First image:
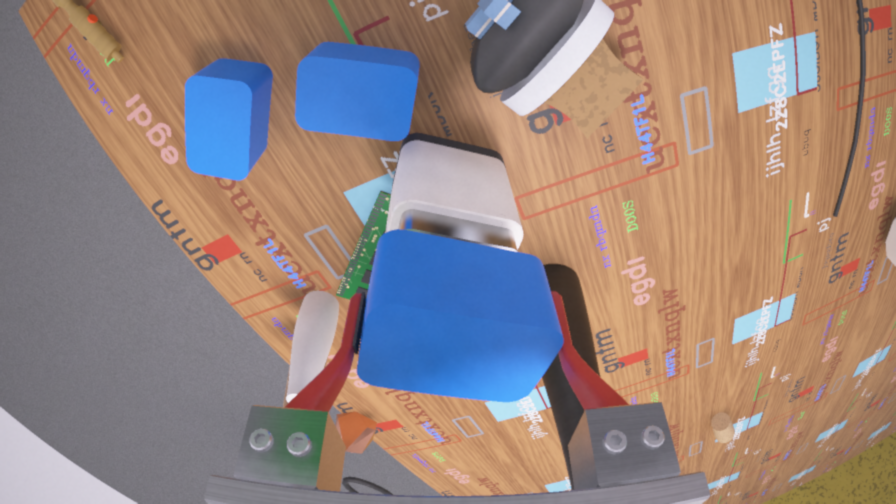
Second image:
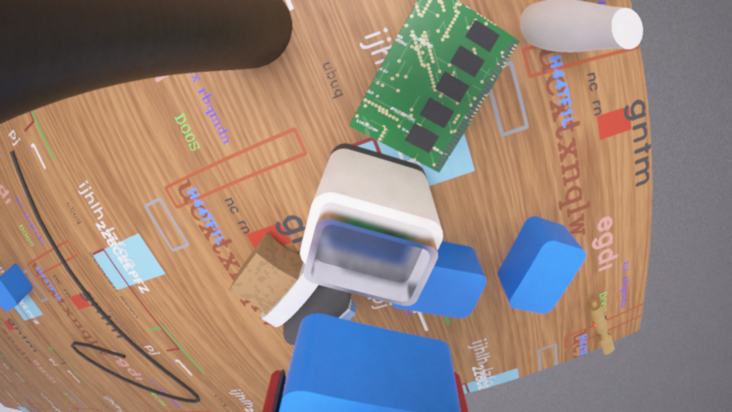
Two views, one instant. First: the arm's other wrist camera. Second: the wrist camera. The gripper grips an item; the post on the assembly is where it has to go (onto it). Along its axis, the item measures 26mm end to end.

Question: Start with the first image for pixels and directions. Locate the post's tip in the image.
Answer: [452, 269]

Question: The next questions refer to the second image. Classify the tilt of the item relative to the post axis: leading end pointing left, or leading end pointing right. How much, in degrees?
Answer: 0°

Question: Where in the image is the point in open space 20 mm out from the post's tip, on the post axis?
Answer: [367, 306]

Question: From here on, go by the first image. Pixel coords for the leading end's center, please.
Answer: [453, 284]

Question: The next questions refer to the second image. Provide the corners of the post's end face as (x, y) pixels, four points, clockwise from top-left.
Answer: [317, 215], [441, 249], [413, 307], [301, 280]

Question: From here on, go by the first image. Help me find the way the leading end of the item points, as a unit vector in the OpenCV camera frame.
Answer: [-0.03, -0.62, 0.78]

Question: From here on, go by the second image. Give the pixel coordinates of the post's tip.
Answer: [369, 266]

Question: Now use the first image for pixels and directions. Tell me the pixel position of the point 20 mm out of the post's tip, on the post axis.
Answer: [455, 310]

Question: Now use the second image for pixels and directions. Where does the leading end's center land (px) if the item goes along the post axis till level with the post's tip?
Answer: [369, 304]

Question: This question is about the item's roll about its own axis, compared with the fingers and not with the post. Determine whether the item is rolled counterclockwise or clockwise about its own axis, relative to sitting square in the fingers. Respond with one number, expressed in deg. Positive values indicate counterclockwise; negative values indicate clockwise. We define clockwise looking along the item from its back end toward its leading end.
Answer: -16

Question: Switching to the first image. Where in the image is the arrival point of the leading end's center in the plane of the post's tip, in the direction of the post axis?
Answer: [450, 228]

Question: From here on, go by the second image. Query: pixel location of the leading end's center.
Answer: [367, 360]

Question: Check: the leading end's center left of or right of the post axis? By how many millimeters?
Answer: Right, 1 mm

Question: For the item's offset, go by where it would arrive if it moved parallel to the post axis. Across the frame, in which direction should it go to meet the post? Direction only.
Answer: left

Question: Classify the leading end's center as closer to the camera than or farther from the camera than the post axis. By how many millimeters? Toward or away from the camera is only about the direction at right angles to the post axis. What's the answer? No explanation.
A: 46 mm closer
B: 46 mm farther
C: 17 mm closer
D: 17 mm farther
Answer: D

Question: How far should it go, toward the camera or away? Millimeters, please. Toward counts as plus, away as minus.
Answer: +17 mm

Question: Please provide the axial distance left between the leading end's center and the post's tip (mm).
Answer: 26 mm

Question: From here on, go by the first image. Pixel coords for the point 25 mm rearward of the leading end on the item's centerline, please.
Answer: [457, 356]
